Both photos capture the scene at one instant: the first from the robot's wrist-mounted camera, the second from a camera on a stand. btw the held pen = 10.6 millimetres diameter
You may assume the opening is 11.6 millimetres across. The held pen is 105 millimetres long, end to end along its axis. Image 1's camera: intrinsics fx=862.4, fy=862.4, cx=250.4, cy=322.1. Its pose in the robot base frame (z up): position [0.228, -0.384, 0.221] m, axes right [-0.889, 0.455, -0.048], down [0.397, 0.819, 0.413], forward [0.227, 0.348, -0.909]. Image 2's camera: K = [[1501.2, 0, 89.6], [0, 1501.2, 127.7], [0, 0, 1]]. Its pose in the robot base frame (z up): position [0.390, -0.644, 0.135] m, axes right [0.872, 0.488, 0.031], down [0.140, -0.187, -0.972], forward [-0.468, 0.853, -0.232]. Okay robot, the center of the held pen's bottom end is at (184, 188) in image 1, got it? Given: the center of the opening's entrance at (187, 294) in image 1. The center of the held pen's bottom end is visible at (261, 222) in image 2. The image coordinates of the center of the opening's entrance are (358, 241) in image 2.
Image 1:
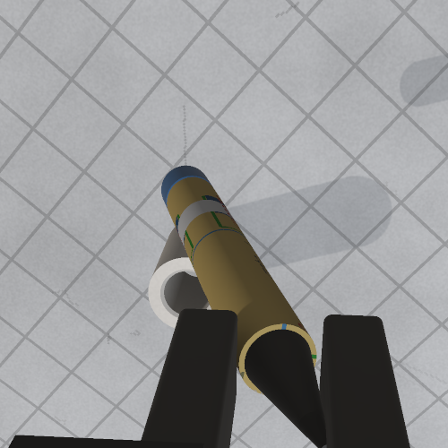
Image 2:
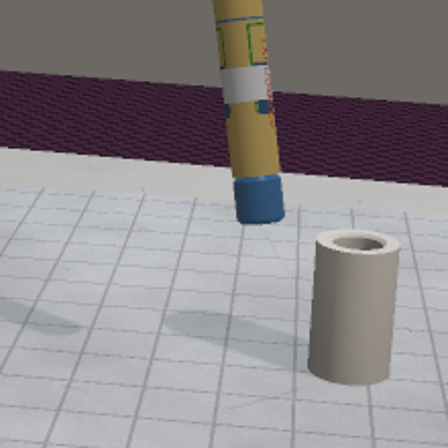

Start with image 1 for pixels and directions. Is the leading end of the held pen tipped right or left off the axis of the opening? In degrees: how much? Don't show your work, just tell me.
left, 14 degrees

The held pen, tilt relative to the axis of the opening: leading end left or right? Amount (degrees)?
left, 14 degrees

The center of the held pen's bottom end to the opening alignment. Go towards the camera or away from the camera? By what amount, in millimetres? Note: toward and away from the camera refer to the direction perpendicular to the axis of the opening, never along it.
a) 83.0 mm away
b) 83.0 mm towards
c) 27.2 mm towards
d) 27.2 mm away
d

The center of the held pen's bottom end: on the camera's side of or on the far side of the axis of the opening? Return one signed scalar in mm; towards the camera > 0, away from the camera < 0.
27.2
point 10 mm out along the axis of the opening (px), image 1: (182, 311)
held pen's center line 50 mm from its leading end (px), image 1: (229, 270)
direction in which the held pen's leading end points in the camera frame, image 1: [-0.21, -0.41, 0.89]
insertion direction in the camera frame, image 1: [0.05, -0.41, 0.91]
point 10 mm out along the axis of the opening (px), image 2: (361, 199)
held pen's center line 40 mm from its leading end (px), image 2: (241, 41)
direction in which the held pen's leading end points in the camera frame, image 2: [0.11, 0.99, 0.01]
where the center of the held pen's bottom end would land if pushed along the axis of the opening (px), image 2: (259, 258)
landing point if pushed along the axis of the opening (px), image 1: (189, 178)
